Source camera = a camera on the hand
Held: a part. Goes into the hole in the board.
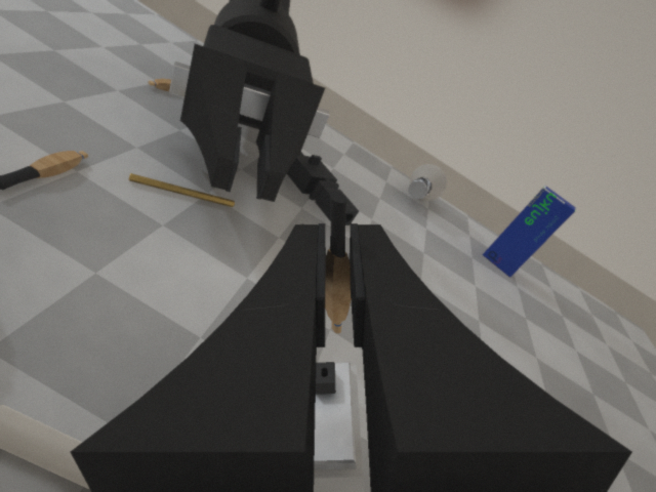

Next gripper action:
Swing the part's back end 3° left, pivoting on its tip. Twist it 27° clockwise, as seen from its back end. Move the part 5 mm left and 6 mm farther from the camera. Then guide it straight in.
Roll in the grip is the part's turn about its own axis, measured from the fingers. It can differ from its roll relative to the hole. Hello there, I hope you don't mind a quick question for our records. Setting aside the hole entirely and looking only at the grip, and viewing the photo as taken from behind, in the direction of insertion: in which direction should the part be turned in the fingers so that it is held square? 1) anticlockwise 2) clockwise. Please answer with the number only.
2
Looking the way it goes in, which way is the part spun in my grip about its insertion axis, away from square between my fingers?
Counterclockwise
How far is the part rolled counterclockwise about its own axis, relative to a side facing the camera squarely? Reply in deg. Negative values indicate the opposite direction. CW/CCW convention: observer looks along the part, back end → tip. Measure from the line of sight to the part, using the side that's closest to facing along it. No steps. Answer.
+28
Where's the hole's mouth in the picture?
[324, 372]
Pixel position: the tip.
[336, 329]
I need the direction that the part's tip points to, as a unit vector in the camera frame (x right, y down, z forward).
[0.00, 0.83, 0.55]
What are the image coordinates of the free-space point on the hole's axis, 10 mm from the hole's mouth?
[322, 352]
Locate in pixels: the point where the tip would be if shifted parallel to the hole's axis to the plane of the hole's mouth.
[339, 385]
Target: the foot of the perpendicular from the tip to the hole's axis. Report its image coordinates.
[319, 317]
